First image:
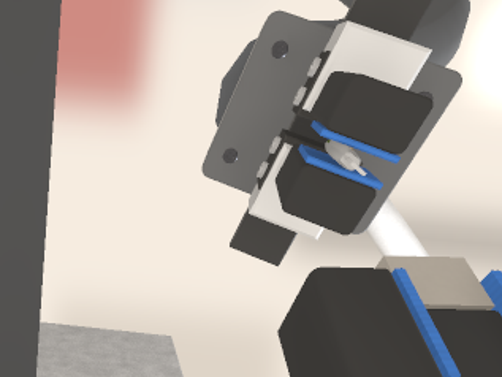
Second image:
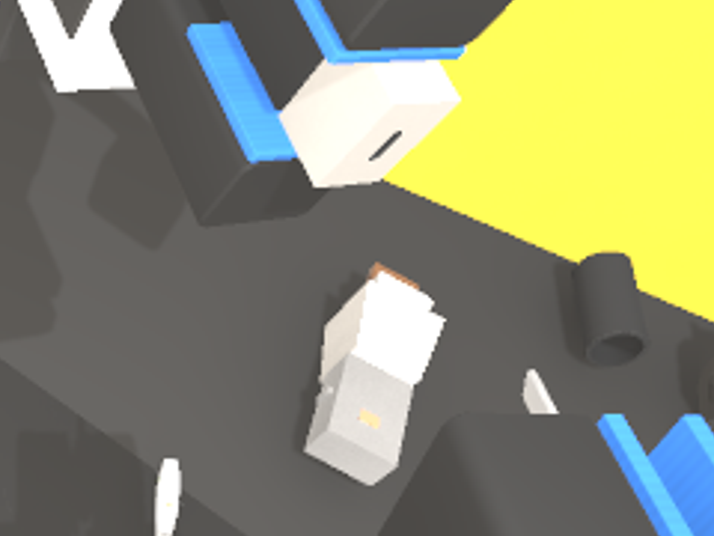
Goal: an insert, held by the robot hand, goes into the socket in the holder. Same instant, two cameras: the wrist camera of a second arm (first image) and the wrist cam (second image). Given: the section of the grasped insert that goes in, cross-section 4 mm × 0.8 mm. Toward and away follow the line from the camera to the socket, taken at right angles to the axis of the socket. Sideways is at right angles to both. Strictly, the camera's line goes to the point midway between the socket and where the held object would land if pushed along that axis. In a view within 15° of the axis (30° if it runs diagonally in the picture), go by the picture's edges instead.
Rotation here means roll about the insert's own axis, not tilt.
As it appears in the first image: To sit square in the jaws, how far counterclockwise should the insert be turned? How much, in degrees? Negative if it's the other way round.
19
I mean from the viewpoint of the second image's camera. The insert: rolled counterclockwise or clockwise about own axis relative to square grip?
Counterclockwise
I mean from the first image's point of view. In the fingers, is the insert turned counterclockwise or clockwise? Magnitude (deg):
Clockwise, 19 degrees
